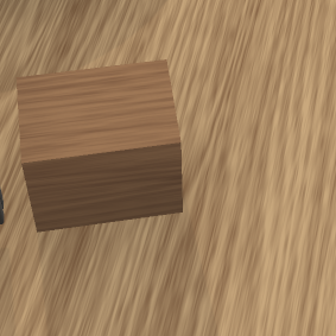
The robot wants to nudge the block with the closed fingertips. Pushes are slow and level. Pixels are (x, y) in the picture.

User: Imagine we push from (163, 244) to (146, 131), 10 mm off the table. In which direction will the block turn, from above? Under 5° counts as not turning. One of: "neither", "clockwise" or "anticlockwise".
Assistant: anticlockwise
